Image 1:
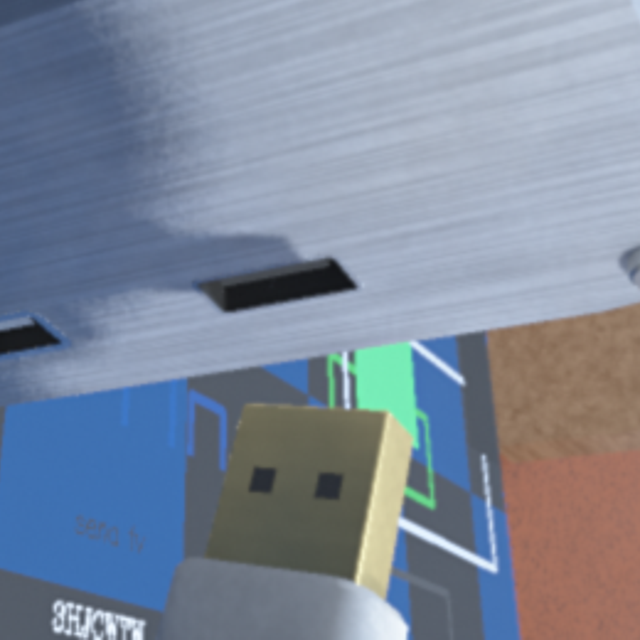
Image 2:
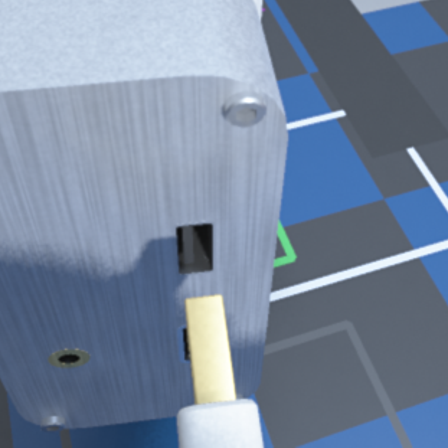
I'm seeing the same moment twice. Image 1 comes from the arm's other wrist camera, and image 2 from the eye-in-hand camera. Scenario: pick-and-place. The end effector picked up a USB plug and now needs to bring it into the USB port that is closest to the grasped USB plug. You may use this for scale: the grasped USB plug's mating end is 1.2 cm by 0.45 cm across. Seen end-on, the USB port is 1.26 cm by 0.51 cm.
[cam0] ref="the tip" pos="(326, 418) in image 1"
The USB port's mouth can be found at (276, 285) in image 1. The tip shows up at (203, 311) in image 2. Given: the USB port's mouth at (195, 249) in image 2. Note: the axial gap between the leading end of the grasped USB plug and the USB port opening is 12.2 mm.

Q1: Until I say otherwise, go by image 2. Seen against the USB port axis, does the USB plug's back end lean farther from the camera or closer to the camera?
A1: Farther
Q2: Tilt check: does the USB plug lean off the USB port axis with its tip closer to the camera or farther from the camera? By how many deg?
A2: 10° closer
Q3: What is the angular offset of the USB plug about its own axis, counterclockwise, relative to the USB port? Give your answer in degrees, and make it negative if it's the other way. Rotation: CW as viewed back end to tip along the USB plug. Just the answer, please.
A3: 1
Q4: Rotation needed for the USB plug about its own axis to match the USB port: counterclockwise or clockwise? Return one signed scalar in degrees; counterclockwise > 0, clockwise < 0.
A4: -1
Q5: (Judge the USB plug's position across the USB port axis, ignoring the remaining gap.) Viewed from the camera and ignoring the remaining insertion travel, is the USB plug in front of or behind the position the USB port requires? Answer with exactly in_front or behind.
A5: in_front
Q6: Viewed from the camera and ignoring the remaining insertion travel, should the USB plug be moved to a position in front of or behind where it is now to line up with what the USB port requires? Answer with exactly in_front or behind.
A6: behind
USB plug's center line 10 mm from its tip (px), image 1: (296, 558)
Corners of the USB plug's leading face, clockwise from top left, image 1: (242, 401), (389, 408), (415, 436), (271, 427)
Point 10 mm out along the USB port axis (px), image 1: (266, 400)
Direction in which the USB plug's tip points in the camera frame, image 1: [0.28, -0.78, 0.56]
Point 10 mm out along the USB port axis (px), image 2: (203, 314)
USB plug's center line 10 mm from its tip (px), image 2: (213, 396)
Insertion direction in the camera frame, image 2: [-0.12, -0.71, 0.69]
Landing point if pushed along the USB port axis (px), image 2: (193, 228)
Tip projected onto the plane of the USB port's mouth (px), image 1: (333, 273)
